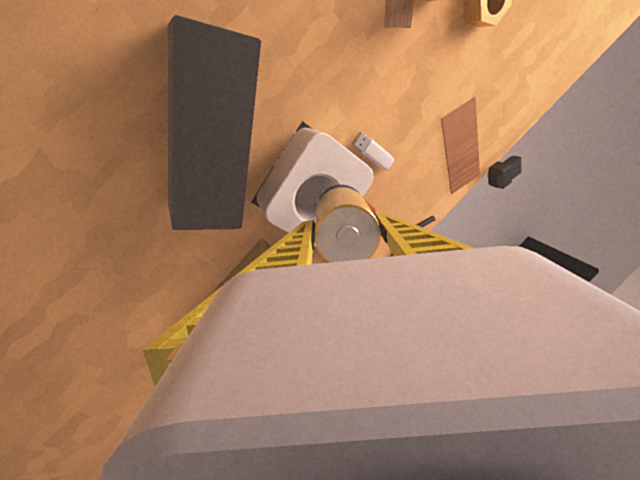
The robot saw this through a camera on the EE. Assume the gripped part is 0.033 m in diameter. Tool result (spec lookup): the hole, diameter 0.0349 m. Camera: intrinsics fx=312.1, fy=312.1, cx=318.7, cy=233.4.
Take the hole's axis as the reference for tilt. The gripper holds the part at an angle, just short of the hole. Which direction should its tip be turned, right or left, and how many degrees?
Left, 20 degrees

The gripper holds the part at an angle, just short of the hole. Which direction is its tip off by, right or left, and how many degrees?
Right, 20 degrees

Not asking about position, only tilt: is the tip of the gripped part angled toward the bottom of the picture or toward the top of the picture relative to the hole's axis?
Down

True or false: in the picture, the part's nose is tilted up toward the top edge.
False
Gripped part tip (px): x=340, y=208
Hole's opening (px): x=318, y=200
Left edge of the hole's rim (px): x=295, y=203
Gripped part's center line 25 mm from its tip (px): x=342, y=217
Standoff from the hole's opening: 18.9 mm
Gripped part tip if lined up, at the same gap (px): x=328, y=208
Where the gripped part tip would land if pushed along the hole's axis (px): x=330, y=200
